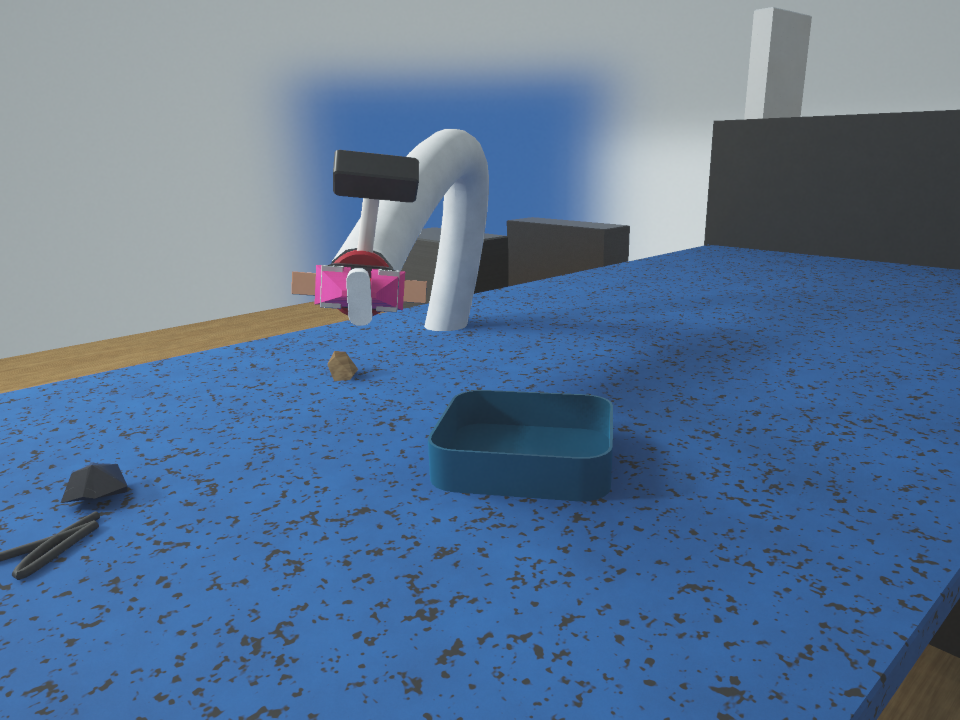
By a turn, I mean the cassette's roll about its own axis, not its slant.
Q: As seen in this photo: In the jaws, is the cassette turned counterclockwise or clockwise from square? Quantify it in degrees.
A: 7 degrees counterclockwise
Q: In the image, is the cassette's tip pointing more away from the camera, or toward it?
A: toward
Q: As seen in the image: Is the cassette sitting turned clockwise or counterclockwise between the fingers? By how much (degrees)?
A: 7 degrees counterclockwise
